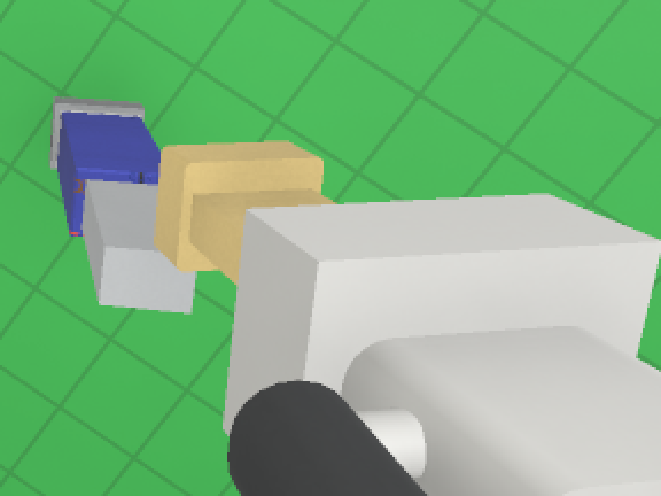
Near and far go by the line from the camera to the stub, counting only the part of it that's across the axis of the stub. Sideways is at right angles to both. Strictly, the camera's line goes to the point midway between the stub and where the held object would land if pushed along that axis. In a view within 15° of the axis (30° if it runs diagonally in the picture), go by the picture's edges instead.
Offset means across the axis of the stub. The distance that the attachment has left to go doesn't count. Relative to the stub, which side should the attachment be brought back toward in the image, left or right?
Left

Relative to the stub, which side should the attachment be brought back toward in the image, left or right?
Left

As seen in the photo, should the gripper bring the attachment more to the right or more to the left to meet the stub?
It should bring it more to the left.

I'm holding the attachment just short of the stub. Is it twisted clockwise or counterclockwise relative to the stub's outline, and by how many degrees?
Counterclockwise, 2 degrees.

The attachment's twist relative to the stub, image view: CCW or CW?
CCW

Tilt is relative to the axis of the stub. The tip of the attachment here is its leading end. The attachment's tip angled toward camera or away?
toward

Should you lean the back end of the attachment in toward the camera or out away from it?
toward

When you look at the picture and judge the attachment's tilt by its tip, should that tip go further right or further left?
The tip should go further right.

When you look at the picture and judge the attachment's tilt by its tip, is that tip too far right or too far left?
The tip is too far left.

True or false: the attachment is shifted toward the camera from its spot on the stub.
True

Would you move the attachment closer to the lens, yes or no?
No

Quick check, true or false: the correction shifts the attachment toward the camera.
False
